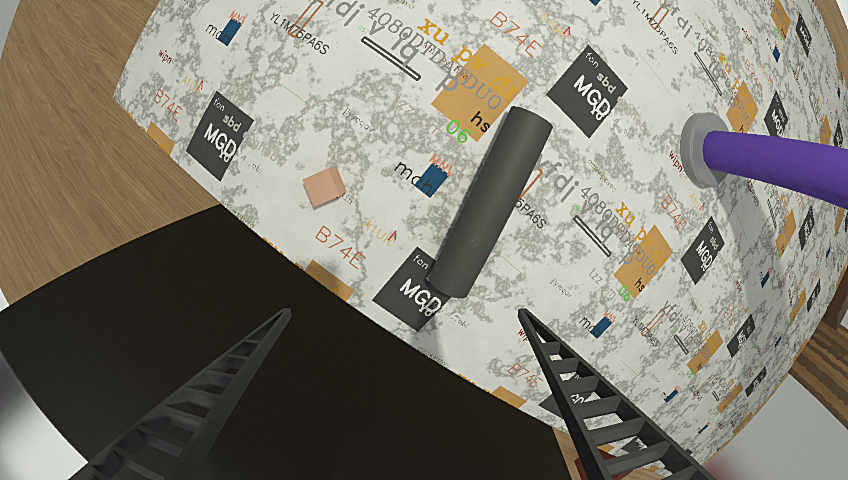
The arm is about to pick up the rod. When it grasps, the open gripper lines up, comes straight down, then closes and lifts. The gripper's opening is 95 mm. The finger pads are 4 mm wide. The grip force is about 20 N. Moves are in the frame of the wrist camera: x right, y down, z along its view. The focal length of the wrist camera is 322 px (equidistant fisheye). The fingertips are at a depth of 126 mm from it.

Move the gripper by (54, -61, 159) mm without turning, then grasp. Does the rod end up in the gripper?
Yes
